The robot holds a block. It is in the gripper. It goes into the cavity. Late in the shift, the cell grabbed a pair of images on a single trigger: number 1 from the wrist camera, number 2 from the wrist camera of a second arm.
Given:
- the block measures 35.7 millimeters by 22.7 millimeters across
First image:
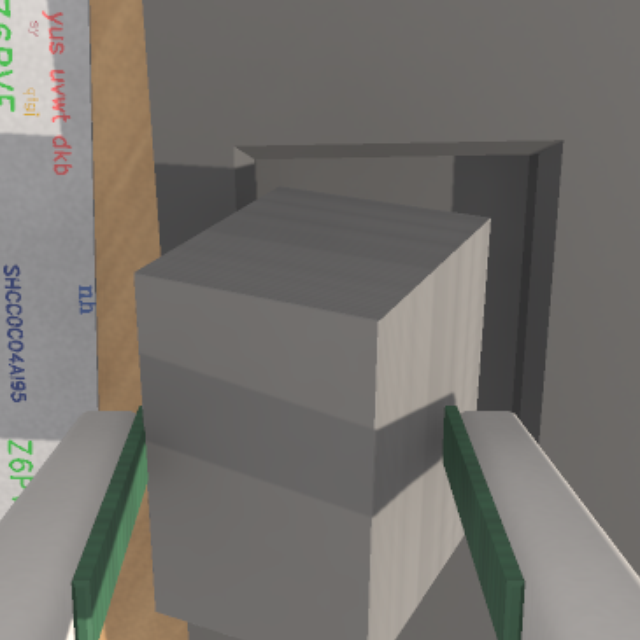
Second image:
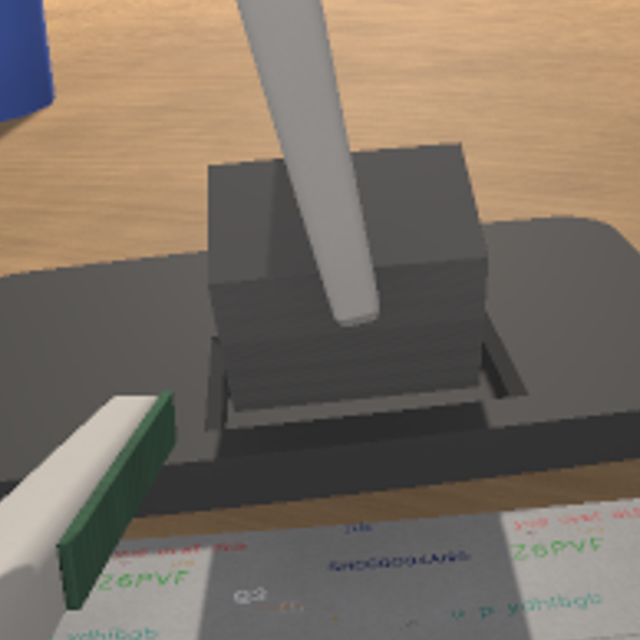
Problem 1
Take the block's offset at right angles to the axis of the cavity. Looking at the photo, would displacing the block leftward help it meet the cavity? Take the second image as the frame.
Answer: No
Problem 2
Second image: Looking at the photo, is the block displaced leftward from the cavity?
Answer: Yes
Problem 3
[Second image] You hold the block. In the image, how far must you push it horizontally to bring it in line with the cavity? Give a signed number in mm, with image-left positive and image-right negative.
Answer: -1 mm
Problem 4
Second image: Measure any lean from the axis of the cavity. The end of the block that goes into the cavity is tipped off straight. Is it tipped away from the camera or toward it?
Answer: away
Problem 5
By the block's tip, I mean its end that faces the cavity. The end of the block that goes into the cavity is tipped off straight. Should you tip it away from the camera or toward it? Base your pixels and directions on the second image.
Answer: toward
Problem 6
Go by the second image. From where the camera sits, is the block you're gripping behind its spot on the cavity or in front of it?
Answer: In front
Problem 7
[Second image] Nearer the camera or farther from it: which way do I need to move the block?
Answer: Farther from it.
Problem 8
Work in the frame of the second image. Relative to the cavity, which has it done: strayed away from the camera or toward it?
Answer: toward
